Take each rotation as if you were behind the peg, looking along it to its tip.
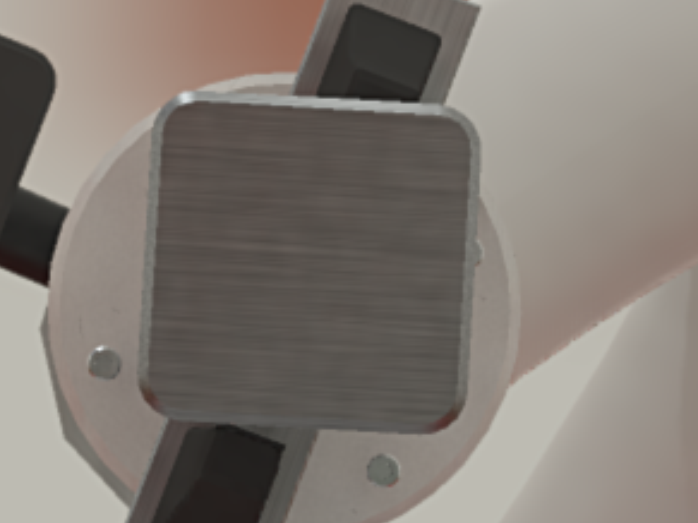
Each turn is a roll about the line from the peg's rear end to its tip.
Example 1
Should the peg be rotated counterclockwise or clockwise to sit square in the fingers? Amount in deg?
Counterclockwise, 18 degrees
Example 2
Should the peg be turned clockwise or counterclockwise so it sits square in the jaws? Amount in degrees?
Counterclockwise, 18 degrees
